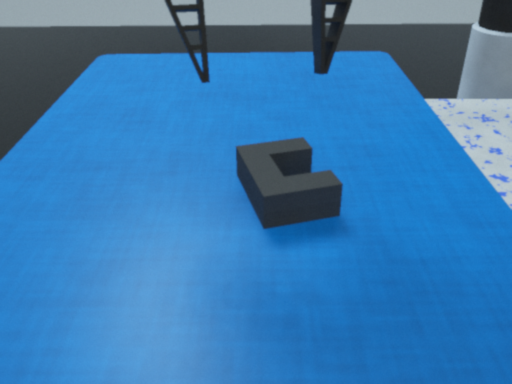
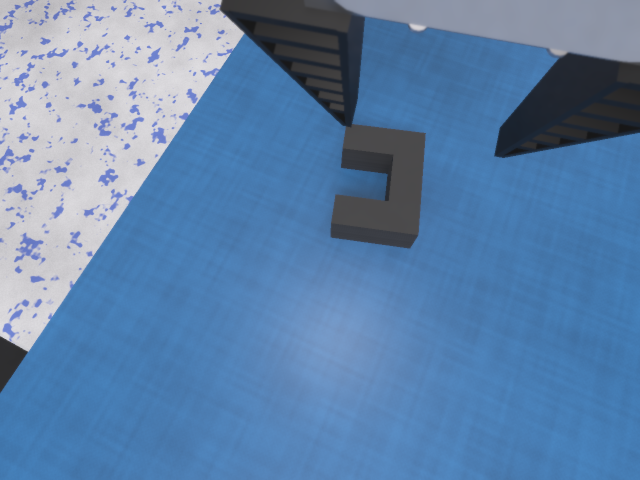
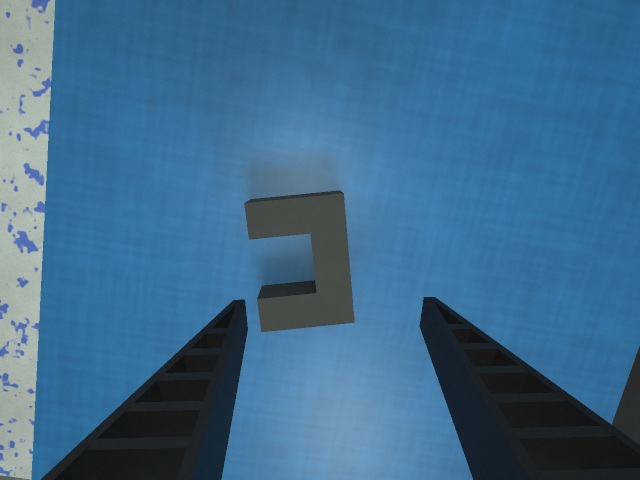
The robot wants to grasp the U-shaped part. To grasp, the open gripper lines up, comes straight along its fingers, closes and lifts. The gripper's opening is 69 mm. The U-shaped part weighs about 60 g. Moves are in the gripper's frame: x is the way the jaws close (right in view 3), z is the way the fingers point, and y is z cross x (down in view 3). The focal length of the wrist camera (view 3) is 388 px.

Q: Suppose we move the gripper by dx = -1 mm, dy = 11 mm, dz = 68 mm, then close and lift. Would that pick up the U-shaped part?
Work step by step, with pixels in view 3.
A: Open fingertips: (262, 257) and (384, 255)
Their height above the table: 17 mm
Way in: clear.
The fingers overlap it by 10 mm from their tips.
Width at the pads: 20 mm
Once gripped, the pads press on it head-on.
Weight: about 60 g
Center of mass: (308, 258)
The pads can hold that.
Answer: Yes.

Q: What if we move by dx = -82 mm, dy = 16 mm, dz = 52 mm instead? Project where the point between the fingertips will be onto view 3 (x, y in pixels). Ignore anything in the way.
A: (171, 281)

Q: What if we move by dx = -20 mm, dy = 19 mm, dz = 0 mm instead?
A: (285, 351)

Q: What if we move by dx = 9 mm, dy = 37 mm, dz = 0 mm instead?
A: (354, 382)

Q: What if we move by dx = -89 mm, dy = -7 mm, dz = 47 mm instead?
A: (147, 246)

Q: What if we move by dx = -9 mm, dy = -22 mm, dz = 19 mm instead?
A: (311, 242)

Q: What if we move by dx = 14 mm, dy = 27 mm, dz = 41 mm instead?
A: (354, 307)

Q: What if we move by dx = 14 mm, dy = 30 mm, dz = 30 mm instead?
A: (357, 326)

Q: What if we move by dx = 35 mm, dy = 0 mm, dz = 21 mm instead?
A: (409, 283)
